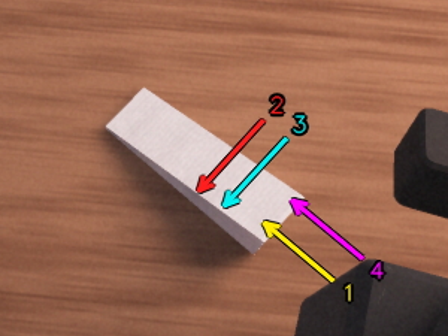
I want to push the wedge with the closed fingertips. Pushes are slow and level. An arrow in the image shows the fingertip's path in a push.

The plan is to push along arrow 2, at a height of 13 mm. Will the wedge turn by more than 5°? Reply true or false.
true
